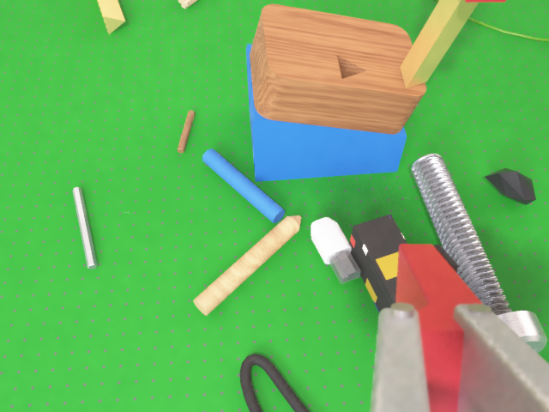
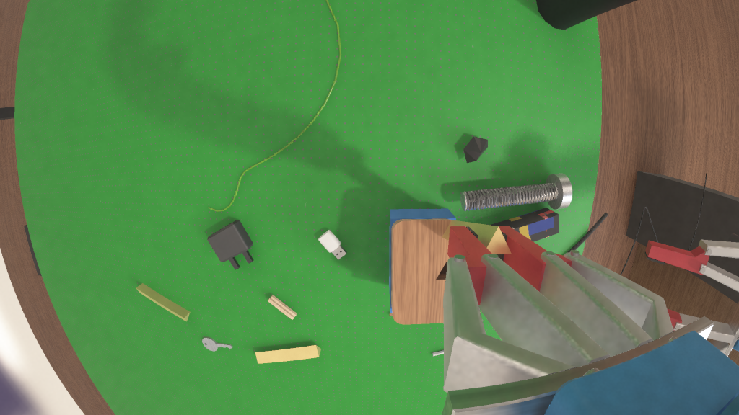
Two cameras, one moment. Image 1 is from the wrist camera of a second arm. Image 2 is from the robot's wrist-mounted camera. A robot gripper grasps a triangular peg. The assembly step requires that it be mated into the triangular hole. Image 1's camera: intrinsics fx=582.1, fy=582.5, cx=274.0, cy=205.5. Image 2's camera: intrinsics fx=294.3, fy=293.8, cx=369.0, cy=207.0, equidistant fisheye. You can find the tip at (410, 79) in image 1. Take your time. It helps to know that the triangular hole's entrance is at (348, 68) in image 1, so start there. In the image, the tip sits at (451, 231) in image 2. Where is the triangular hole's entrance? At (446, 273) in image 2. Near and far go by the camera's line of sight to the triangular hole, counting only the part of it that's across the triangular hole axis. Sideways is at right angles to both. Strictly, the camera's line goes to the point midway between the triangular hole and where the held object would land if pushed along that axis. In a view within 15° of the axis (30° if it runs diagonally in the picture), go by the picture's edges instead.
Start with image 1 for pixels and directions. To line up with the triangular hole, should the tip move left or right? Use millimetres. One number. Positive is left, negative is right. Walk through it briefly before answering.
Tip at (410, 79), triangular hole at (348, 68)
Gap along the axis ≈ 1.6 mm
Pushed straight in, it lands at (409, 81)
Its miss has a component of 60.0 px right
Scale that way ≈ 1.84 px/mm
Offset = 60.0 / 1.84 = 32.6 mm
Answer: 32.6

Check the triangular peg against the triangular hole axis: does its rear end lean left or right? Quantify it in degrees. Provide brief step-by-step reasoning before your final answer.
Tip at (410, 79)
50 mm back along its center line: (457, 3)
If it were straight, that would be at (456, 2)
The difference has a component of 1.8 px right
At about 2.09 px/mm, that's 1.8 / 2.09 = 0.9 mm
Its rear end leans asin(0.9 / 50) = 1° that way, so its tip points left
Answer: right, 1 degree
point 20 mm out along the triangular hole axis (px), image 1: (362, 38)
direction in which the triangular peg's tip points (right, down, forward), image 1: [-0.26, 0.55, 0.79]
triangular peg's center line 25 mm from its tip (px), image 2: (460, 234)
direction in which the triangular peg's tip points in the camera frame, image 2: [0.01, 0.01, 1.00]
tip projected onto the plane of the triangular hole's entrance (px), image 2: (451, 231)
